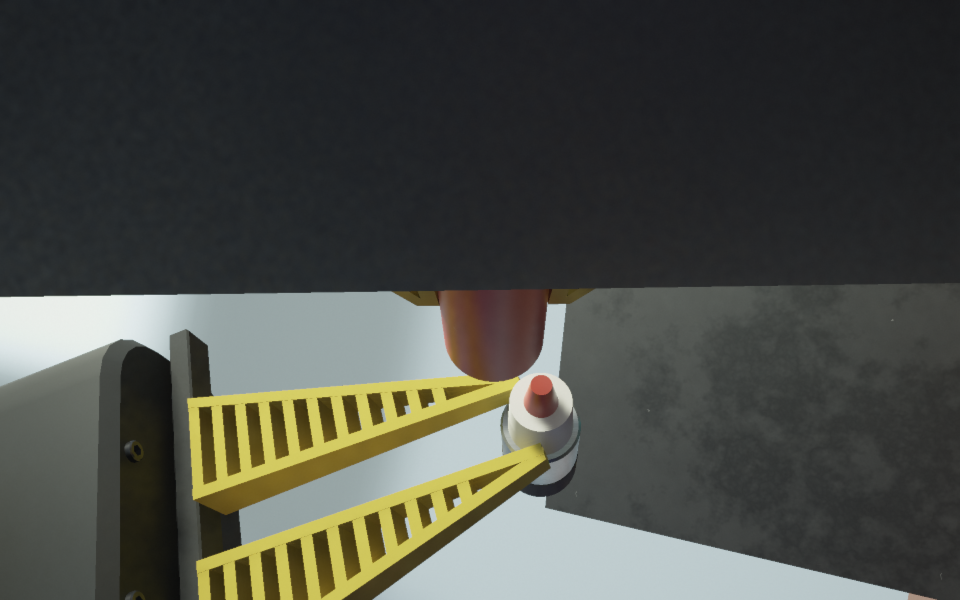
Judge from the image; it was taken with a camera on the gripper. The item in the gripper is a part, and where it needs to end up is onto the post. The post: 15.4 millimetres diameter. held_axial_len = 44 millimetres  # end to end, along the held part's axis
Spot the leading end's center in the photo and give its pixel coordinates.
x=494, y=337
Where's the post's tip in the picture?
x=541, y=384
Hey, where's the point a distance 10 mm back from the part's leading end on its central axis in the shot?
x=493, y=311
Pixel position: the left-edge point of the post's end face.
x=530, y=385
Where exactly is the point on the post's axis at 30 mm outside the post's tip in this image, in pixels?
x=542, y=314
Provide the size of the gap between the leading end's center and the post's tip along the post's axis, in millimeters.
16
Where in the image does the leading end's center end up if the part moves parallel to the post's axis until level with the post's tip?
x=497, y=371
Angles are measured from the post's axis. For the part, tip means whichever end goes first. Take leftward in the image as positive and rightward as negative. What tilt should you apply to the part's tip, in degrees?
-2°
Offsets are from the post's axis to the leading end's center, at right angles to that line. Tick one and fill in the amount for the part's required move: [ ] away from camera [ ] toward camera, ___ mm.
Toward camera, 3 mm
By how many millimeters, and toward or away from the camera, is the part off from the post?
3 mm away from the camera.
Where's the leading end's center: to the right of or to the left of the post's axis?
Left
